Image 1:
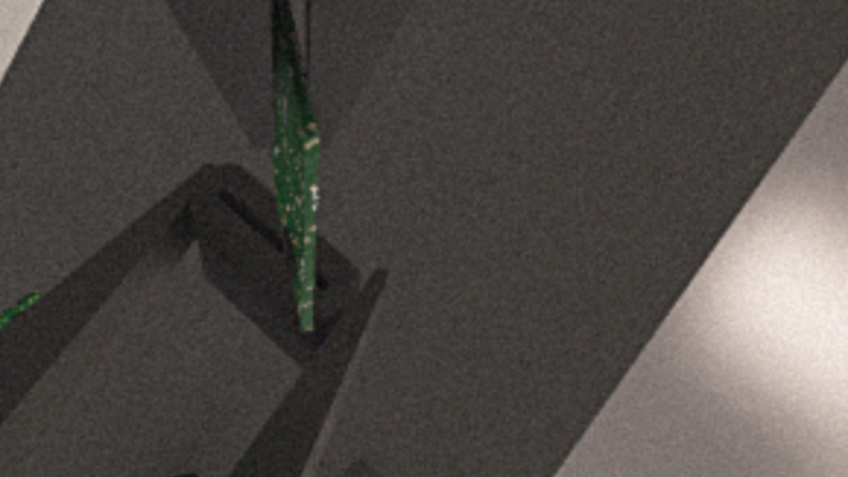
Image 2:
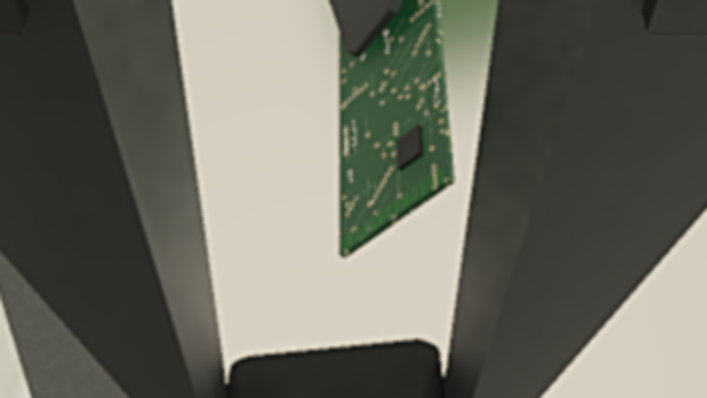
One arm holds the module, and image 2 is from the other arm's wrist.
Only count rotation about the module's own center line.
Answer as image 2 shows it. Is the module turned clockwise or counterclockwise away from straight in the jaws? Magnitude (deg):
Clockwise, 9.9°

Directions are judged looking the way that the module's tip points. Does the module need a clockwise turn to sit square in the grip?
Yes

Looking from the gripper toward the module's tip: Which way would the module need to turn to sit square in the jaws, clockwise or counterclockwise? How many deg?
Clockwise, 9.9°
